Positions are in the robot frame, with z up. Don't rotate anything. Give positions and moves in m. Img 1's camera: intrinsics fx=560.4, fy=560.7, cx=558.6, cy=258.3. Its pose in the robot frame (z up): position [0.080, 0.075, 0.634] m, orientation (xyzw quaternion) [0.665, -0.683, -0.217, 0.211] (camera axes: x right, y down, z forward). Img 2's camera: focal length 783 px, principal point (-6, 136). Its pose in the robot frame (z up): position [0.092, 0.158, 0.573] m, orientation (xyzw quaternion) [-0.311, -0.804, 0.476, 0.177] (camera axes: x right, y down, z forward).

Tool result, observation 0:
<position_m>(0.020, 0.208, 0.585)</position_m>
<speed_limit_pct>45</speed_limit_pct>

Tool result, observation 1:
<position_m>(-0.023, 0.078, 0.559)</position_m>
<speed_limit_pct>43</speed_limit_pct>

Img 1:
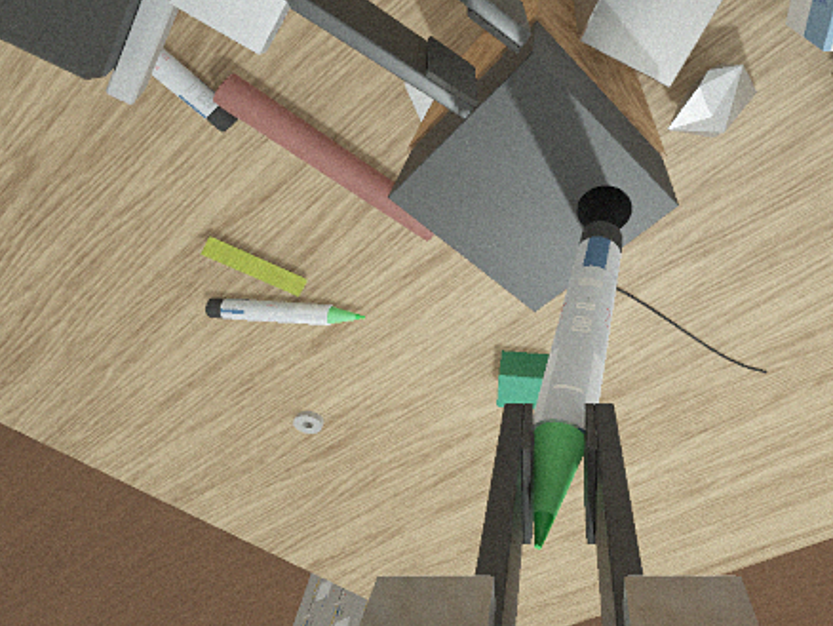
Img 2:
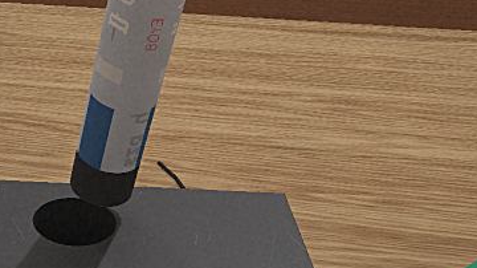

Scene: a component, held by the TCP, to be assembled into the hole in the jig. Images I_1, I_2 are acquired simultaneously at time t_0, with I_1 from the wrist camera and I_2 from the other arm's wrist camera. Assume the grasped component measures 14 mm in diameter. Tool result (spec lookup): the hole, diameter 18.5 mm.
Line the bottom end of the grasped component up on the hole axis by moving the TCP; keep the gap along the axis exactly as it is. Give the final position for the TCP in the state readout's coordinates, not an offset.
(-0.016, 0.077, 0.559)
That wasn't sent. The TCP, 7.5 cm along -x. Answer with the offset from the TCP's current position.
(-0.075, 0.000, 0.000)
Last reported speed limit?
43%
